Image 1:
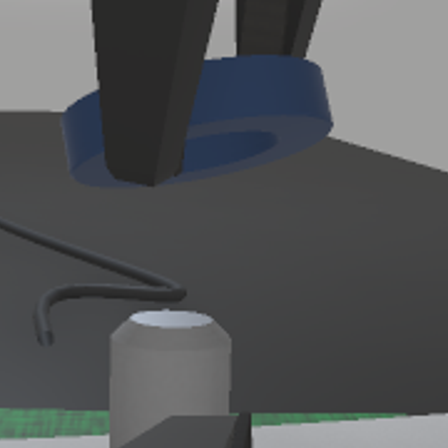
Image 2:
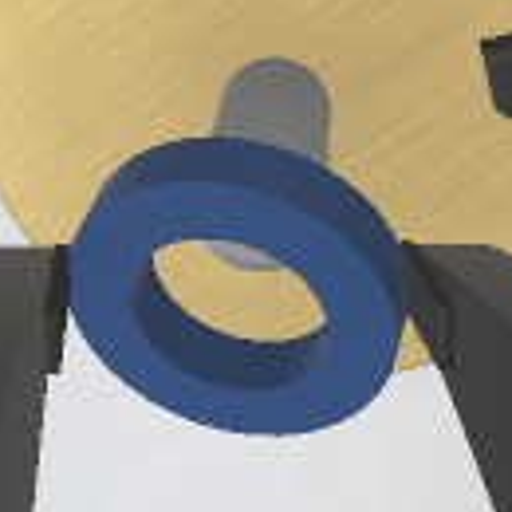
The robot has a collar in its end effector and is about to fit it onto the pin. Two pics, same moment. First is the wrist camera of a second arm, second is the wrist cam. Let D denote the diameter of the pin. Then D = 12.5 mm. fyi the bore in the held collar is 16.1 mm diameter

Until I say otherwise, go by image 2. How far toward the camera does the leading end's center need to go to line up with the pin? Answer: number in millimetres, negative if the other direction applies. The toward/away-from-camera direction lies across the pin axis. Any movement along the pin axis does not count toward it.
-2.8
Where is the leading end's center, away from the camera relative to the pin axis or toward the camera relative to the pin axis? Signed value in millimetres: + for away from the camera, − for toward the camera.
-2.8
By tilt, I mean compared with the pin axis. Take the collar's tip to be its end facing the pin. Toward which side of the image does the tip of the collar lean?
Right
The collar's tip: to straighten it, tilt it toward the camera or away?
Away, by 19°.
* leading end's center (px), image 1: (202, 153)
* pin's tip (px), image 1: (171, 318)
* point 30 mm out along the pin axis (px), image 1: (181, 26)
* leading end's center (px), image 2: (246, 269)
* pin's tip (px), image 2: (258, 220)
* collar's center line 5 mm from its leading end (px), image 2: (230, 311)
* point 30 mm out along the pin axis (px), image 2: (233, 374)
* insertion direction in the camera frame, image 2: [0.14, -0.27, 0.95]
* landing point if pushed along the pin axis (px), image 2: (259, 191)
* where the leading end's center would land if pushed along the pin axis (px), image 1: (196, 321)
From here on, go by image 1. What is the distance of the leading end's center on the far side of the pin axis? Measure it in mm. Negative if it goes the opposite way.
-1.0
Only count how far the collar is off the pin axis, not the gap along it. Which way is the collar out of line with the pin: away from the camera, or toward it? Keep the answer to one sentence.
It is out of line toward the camera.
